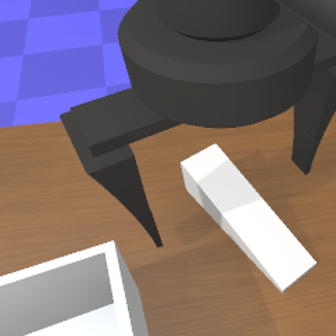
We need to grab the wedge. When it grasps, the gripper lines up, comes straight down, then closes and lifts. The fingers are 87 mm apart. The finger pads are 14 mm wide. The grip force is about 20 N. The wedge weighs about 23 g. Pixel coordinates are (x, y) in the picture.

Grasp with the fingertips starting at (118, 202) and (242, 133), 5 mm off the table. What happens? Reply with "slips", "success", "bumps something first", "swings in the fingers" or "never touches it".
never touches it
